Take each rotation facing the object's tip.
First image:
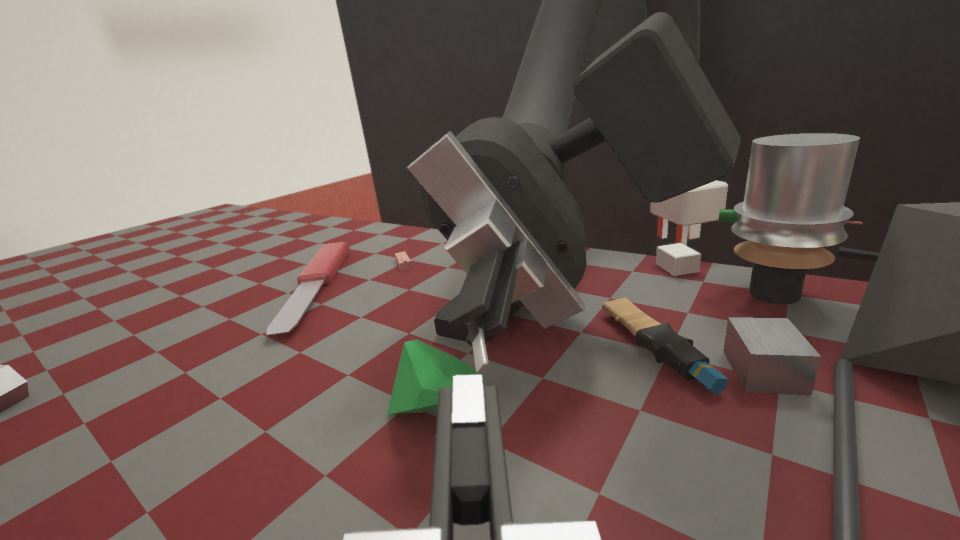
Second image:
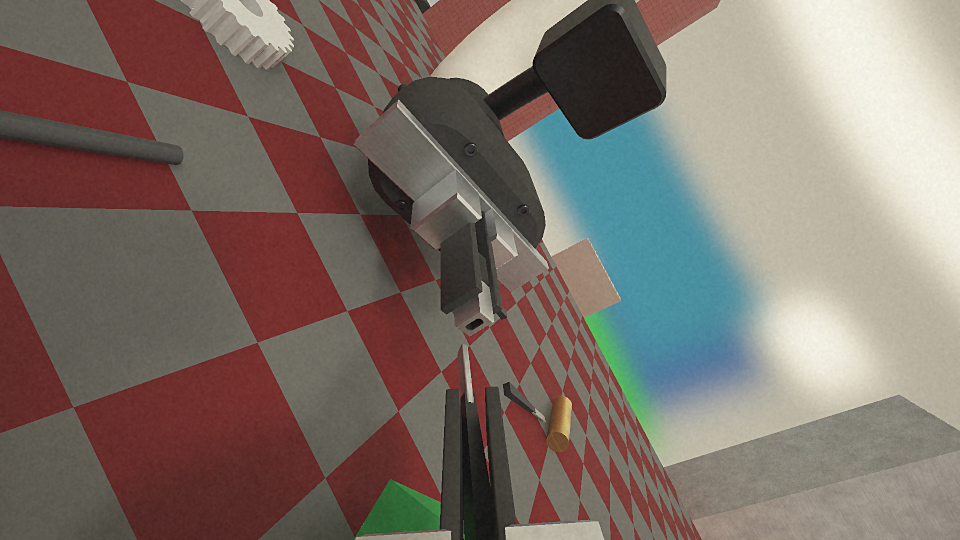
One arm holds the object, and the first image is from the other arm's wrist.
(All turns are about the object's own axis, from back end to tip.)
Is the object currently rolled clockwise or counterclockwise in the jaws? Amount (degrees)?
20° counterclockwise
